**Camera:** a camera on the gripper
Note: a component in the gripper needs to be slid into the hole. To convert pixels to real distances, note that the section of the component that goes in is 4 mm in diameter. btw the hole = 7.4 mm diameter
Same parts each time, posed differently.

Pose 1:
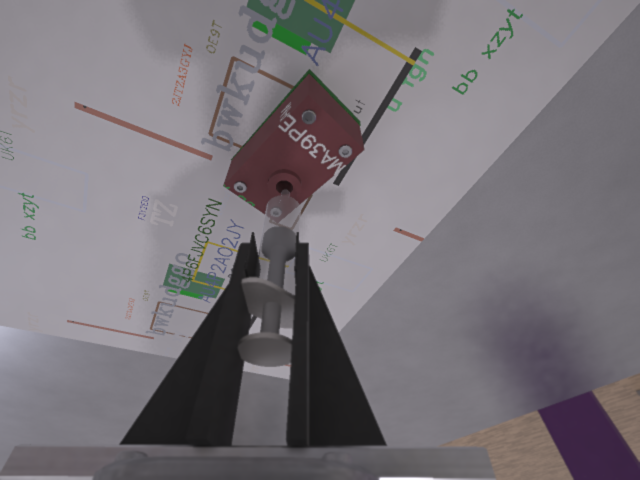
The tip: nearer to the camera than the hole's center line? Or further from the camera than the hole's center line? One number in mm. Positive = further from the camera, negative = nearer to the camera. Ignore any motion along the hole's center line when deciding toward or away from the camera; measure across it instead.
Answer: +1
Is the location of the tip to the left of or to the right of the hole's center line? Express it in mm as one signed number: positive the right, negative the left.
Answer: +1
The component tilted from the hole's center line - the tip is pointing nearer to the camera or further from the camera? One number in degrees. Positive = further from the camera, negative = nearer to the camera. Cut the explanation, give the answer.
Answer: 0
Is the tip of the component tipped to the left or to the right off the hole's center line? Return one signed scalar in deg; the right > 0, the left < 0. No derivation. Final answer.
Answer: 0
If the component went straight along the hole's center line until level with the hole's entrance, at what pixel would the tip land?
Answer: (285, 189)
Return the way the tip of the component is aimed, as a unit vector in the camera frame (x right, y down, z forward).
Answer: [0.01, -0.71, 0.71]

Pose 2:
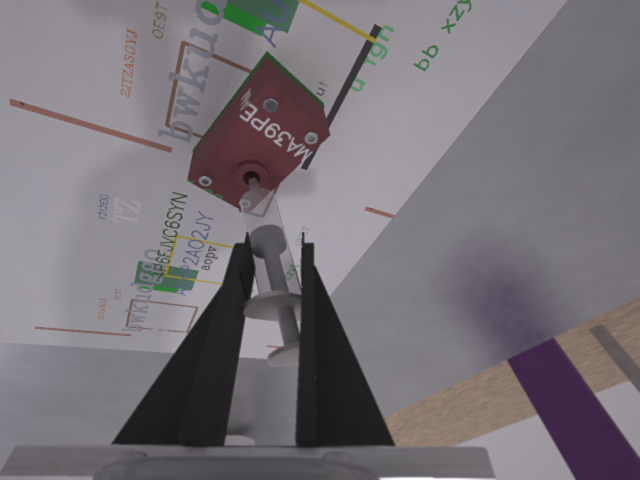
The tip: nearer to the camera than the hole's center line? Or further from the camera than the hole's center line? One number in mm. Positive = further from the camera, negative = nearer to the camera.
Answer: -1
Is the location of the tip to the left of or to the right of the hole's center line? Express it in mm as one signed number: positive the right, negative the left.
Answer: +1
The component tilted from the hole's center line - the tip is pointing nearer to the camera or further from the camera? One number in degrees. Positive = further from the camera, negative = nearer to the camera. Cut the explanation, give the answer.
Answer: -5
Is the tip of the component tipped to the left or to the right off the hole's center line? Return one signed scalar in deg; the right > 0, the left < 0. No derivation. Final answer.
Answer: -10
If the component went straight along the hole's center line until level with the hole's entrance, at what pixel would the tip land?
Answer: (253, 175)
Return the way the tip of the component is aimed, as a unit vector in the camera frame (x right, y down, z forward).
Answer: [-0.27, -0.80, 0.54]

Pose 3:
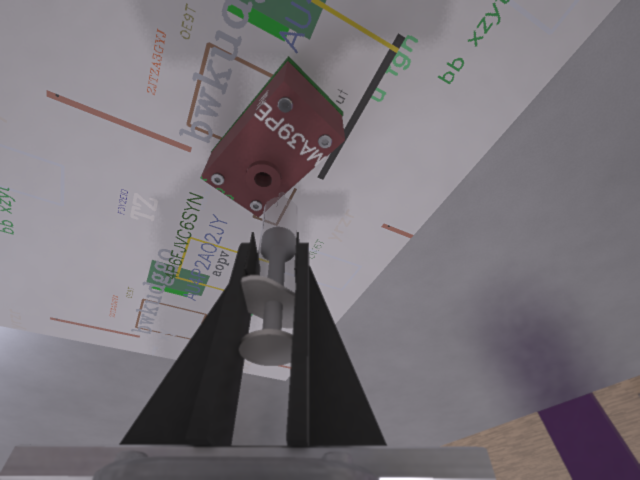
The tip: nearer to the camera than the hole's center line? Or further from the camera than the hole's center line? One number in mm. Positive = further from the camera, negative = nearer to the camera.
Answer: +6
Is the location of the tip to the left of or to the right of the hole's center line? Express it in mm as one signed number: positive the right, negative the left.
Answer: +9
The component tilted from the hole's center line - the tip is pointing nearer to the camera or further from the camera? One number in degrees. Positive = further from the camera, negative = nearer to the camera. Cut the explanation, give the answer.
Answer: +2
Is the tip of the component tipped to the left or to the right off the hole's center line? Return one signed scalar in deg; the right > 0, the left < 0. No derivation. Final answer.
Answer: -1
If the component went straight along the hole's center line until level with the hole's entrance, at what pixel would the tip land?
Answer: (282, 194)
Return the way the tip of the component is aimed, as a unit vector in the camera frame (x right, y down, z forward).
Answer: [-0.02, -0.68, 0.73]

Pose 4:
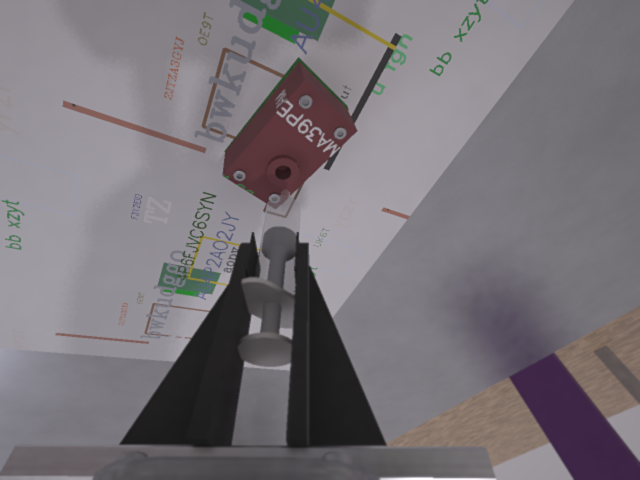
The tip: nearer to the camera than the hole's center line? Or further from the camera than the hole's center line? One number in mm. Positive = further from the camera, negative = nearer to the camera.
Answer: +2
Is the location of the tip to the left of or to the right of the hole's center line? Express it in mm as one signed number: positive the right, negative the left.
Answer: 0
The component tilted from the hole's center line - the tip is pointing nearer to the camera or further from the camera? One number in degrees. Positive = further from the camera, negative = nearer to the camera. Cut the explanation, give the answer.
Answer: 0
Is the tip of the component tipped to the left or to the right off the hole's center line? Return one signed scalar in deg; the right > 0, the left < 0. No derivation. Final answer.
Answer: +8
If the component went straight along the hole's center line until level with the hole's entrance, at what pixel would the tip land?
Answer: (283, 177)
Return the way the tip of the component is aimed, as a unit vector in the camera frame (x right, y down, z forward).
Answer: [0.01, -0.71, 0.71]

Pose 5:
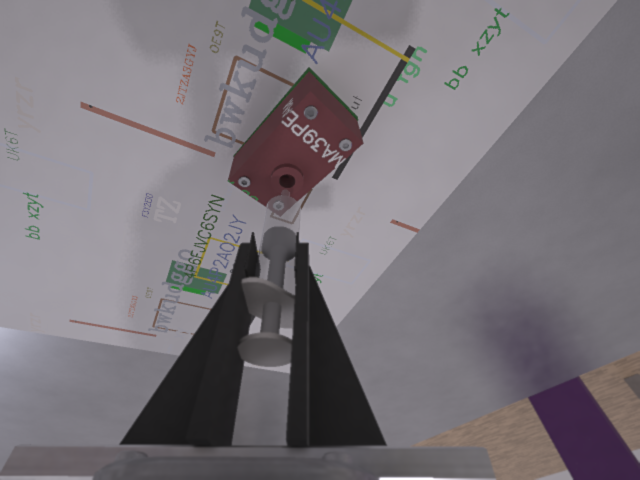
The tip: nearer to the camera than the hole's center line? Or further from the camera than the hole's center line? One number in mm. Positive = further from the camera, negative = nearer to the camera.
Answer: 0
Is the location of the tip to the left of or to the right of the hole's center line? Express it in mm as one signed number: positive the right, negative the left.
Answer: -1
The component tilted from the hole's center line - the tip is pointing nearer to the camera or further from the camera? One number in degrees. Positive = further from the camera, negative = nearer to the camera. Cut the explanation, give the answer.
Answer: 0
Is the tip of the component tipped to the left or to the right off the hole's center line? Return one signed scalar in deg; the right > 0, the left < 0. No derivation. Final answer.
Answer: +2
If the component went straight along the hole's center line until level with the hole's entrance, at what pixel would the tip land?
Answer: (286, 180)
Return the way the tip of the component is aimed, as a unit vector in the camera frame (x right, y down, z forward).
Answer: [0.01, -0.71, 0.71]

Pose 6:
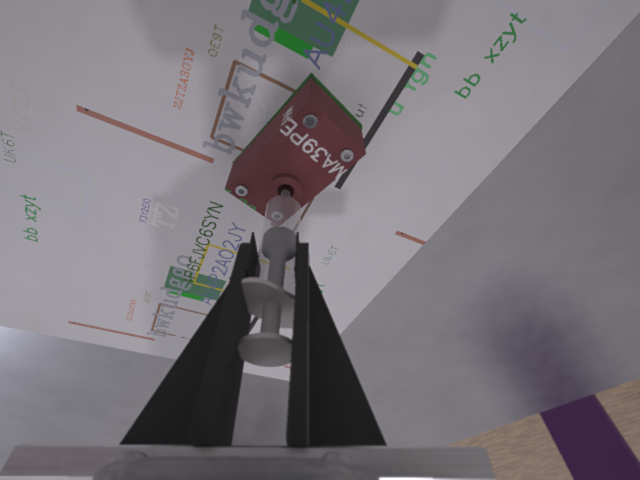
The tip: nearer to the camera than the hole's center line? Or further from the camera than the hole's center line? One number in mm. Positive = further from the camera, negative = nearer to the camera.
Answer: 0
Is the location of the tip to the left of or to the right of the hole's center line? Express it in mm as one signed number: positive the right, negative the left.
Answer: 0
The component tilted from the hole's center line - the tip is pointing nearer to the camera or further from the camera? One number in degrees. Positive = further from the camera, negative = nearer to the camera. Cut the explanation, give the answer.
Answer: 0
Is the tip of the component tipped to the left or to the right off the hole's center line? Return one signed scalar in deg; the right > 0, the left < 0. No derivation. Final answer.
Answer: 0
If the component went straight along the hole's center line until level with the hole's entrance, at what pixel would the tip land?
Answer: (285, 191)
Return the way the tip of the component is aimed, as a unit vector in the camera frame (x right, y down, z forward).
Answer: [0.01, -0.71, 0.71]

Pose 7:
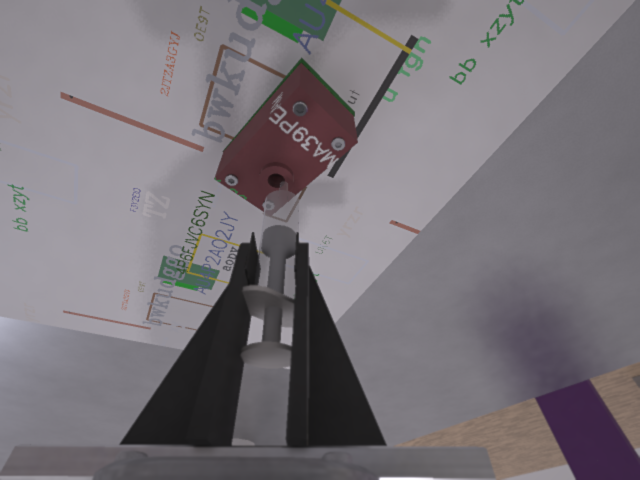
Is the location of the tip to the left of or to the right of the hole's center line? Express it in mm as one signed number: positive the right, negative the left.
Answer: +3
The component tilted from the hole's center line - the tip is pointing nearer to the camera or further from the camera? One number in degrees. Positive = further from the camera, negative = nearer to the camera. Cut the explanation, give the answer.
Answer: -4
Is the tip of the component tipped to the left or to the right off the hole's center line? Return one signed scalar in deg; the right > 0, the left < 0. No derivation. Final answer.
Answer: -1
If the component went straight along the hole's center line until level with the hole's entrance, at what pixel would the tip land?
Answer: (284, 181)
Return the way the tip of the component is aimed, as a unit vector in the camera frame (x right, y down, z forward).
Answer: [0.00, -0.78, 0.62]
